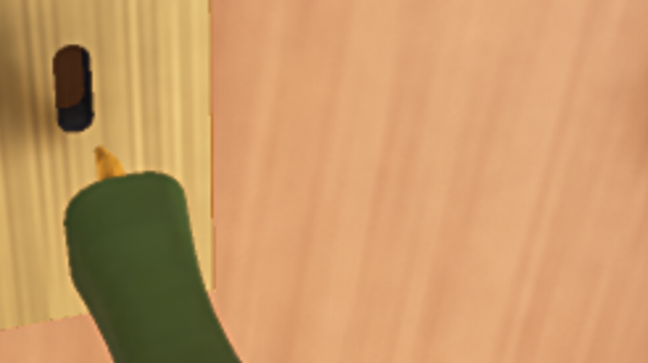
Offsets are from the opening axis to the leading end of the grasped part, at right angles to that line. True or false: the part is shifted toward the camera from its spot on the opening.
False
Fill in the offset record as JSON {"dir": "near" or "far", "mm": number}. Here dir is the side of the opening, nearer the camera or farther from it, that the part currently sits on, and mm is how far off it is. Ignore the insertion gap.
{"dir": "far", "mm": 6.6}
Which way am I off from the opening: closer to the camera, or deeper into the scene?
Deeper into the scene.
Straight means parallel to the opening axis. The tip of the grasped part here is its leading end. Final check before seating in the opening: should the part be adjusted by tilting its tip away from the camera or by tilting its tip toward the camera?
It should be adjusted by tilting its tip 5° away from the camera.
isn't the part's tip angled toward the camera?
yes
